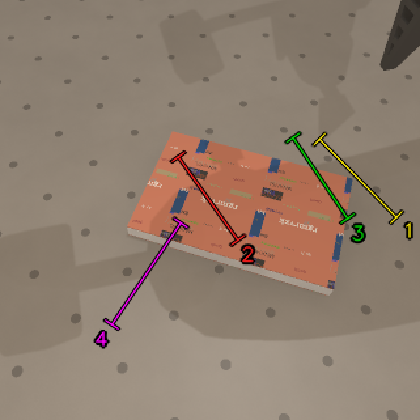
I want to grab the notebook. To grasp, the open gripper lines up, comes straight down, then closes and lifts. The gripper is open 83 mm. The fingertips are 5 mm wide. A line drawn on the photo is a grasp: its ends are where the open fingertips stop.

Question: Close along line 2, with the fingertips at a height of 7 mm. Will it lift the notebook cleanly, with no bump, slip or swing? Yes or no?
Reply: No
